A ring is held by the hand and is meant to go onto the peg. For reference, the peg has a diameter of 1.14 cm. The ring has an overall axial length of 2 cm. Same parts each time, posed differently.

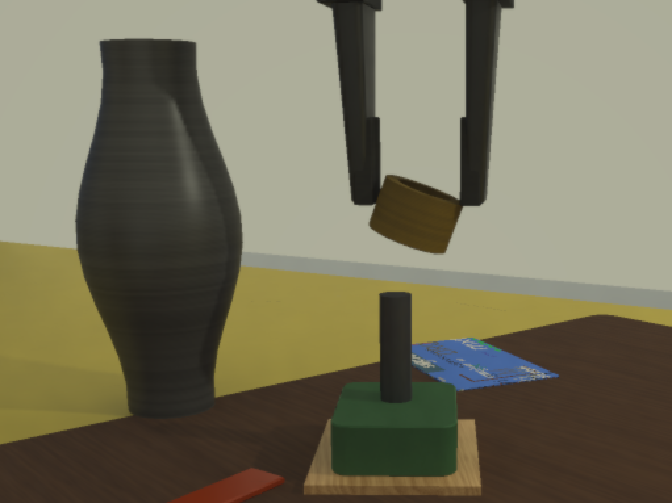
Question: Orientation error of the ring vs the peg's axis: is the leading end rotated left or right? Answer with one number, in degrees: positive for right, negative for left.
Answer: -20.4
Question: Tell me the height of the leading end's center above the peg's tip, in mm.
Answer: 15 mm

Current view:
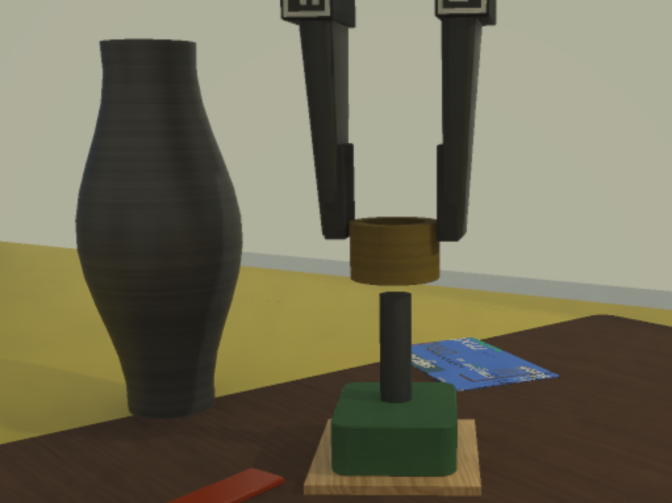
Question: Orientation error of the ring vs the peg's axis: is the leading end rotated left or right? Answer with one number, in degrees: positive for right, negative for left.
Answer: 0.0
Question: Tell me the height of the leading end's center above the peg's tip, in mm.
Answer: 6 mm

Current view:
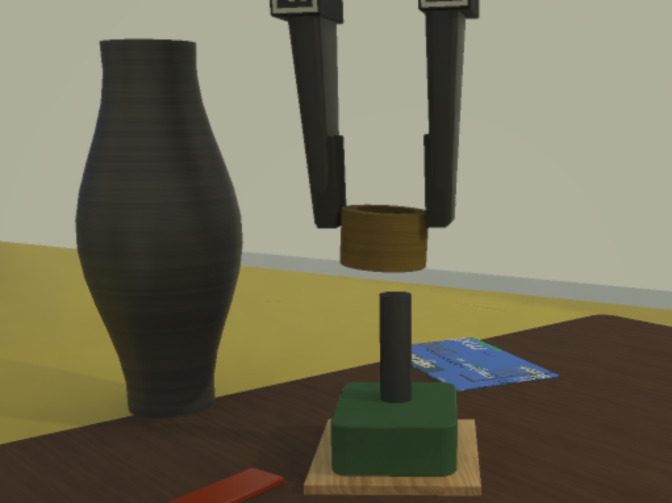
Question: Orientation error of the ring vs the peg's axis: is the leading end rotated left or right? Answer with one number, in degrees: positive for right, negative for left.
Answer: -3.4
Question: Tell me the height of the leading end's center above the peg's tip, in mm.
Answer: 9 mm
